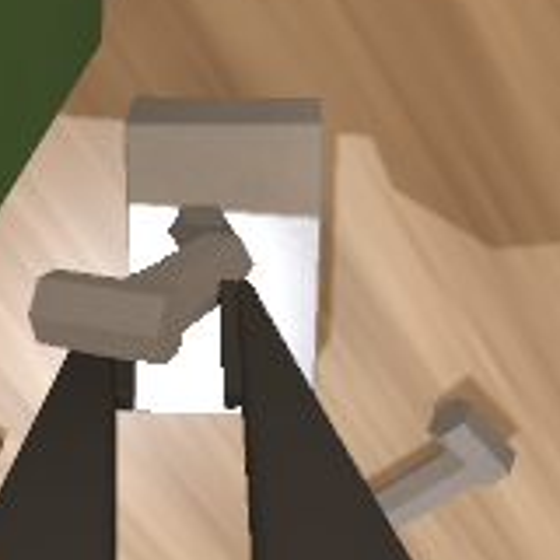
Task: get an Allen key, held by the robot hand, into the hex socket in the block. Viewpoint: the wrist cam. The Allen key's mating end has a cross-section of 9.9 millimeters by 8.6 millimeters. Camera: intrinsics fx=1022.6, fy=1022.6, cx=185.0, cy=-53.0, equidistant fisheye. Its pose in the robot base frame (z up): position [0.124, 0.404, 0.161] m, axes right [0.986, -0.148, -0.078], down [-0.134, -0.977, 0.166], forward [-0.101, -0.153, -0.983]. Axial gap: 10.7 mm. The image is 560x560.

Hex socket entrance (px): (200, 231)
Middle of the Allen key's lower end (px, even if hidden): (224, 260)
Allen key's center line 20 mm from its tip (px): (174, 293)
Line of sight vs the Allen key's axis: 23 degrees
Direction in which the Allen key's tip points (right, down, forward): [0.35, 0.07, 0.93]
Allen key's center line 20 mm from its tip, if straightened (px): (217, 329)
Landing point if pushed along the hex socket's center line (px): (226, 230)
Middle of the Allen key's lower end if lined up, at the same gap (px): (196, 262)
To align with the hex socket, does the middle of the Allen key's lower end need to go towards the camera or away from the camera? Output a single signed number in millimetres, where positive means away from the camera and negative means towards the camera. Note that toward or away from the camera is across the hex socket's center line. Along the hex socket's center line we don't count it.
+0.7
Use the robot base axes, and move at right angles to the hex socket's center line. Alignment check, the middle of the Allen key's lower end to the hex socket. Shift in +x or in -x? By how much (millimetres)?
4.1 mm -x
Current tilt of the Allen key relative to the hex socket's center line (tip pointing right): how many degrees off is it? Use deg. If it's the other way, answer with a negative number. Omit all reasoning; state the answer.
+18
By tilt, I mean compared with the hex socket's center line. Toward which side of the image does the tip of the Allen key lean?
Right
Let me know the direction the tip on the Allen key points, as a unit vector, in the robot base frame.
[0.25, -0.26, -0.93]
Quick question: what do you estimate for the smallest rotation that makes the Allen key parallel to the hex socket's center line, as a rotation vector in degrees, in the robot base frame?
[15, 14, 0]
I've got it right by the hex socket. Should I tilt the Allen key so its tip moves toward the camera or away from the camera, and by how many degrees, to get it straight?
Tip toward the camera, 12°
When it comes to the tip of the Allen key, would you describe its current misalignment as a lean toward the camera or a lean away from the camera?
Away
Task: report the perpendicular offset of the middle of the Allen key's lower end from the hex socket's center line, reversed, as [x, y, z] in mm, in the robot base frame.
[-4.1, 0.3, 0.0]
